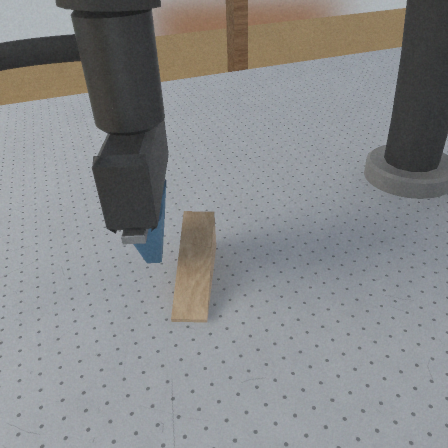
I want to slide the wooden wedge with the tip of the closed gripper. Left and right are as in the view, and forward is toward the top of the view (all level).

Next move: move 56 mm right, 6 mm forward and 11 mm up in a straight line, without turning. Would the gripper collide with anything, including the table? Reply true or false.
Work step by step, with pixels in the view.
Path of the gripper's tip: (154, 259) to (226, 242)
Height above the table: 17 mm to 27 mm
After 13 mm, a finger hits the wooden wedge at (178, 256).
Answer: true
